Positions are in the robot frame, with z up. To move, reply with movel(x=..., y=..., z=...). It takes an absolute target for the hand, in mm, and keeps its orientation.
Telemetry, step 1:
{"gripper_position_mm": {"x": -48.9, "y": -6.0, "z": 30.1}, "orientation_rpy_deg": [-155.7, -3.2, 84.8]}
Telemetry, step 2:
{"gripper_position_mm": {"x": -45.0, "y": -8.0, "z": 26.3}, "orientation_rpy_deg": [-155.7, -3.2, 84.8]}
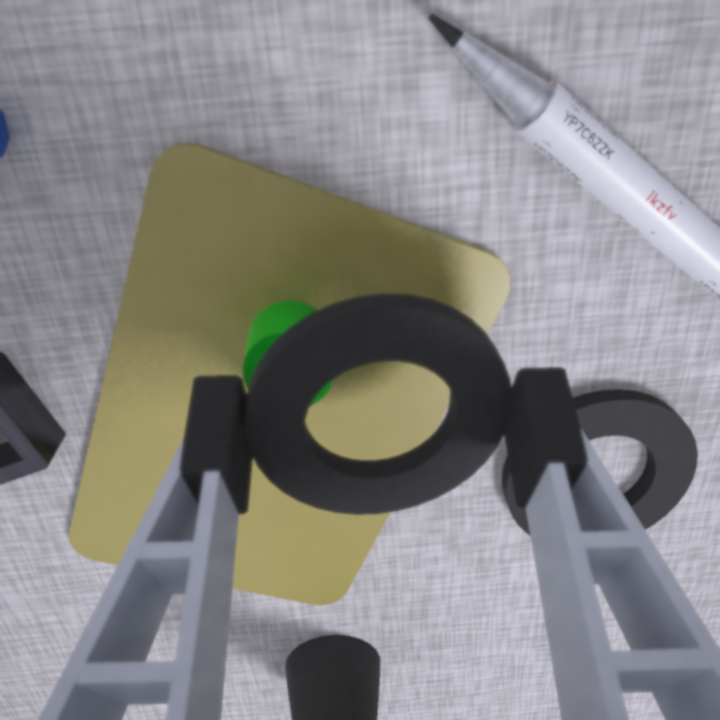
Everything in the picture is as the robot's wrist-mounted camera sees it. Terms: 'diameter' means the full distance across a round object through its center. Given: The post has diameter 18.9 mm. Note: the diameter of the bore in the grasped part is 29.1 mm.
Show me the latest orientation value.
[-155.7, -3.2, 84.8]

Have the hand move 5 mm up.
movel(x=-45.0, y=-8.0, z=31.3)

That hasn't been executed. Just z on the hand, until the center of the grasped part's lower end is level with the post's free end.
movel(x=-45.0, y=-8.0, z=17.0)
